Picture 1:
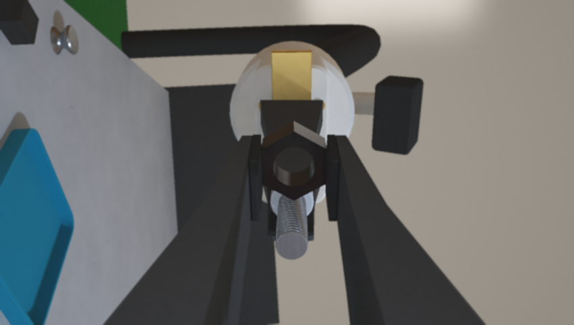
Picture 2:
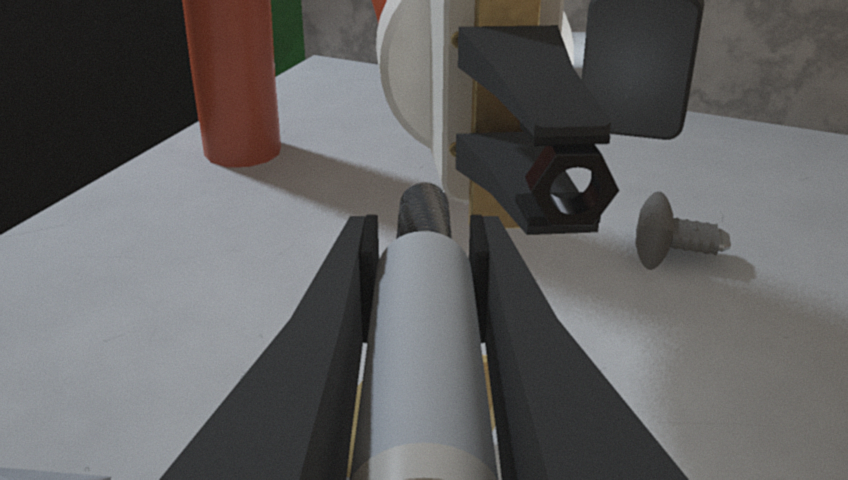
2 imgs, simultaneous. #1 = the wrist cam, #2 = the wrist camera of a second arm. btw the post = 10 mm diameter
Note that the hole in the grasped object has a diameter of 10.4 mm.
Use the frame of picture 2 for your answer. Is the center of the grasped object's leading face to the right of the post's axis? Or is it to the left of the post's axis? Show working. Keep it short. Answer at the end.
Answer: Leading end at [575, 191], post at [424, 204]
Gap along the axis ≈ 5.3 mm
Pushed straight on, it lands at [580, 201]
Its miss has a component of 152.2 px right
Scale that way ≈ 5.05 px/mm
Offset = 152.2 / 5.05 = 30.1 mm
Answer: Right
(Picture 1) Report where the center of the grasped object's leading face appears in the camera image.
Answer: [293, 154]
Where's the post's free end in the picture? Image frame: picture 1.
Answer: [291, 246]
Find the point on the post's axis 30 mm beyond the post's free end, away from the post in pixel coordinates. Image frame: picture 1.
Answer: [291, 313]
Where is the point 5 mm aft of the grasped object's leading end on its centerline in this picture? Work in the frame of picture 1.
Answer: [293, 161]
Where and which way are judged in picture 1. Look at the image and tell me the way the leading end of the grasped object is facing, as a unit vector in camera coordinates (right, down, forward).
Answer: [0.01, -0.38, 0.92]
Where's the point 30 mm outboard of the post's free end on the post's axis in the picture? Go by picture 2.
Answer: [424, 155]
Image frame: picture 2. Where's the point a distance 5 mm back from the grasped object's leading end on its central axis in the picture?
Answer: [570, 182]
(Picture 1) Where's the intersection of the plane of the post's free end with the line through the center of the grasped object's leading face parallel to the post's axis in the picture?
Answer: [293, 147]
